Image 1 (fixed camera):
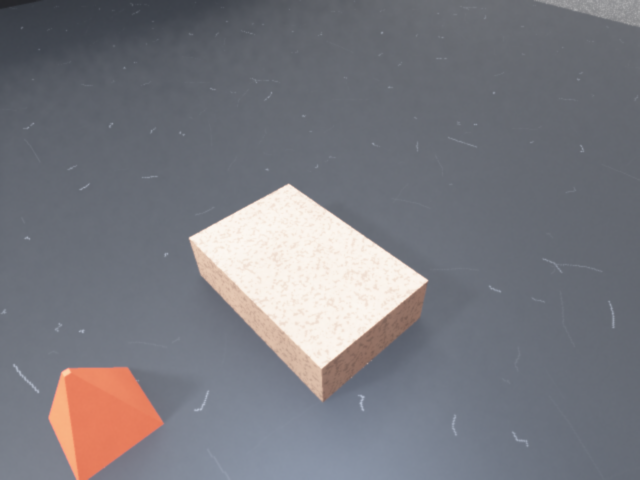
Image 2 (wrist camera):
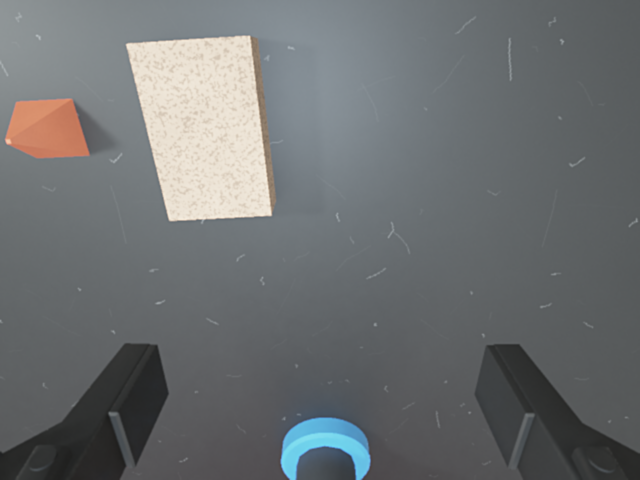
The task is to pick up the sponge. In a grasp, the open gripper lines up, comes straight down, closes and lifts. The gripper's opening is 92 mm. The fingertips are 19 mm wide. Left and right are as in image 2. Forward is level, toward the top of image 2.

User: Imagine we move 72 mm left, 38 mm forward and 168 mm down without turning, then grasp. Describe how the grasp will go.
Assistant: It's held firmly, and lifts cleanly.
